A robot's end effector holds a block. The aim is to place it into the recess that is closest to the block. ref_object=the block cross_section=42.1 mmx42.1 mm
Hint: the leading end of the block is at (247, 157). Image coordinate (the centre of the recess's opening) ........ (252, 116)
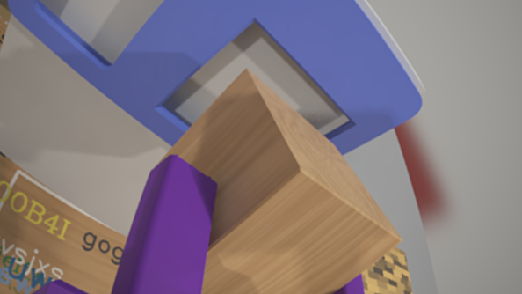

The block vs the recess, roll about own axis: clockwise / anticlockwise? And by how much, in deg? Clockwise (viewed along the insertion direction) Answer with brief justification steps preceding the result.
Across its leading end, its midline runs from (204, 198) to (295, 110)
Matched to the recess, that would run from (204, 198) to (295, 110)
So it's rolled about 0°
=> 0°
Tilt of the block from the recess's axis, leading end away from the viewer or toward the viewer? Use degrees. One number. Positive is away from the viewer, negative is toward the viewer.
14
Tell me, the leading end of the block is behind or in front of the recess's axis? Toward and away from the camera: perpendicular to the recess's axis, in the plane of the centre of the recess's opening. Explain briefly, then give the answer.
Leading end at (247, 157), recess at (252, 116)
Gap along the axis ≈ 16.0 mm
Pushed straight in, it lands at (252, 123)
Its miss has a component of 6.6 px away from the viewer
Scale that way ≈ 2.16 px/mm
Offset = 6.6 / 2.16 = 3.1 mm
=> behind
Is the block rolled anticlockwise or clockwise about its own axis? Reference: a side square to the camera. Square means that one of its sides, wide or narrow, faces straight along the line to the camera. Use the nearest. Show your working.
Across its leading end, its midline runs from (204, 198) to (295, 110)
Square to the camera, that would run from (184, 177) to (309, 135)
So it's rolled about 31° anticlockwise
=> anticlockwise
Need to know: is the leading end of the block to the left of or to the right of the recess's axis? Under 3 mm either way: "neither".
neither
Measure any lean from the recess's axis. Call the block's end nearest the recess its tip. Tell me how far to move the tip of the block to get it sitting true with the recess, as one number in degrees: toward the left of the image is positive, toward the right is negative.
-17°
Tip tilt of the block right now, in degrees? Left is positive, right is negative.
+17°
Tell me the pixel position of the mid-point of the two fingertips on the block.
(277, 229)
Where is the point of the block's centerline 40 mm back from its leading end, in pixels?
(284, 262)
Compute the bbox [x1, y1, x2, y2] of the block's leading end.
[152, 67, 334, 220]
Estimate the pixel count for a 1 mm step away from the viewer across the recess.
2.2
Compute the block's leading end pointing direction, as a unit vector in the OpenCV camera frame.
[-0.27, -0.49, 0.83]
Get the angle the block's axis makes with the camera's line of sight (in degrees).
38°
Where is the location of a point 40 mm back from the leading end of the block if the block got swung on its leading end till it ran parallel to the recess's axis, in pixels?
(228, 279)
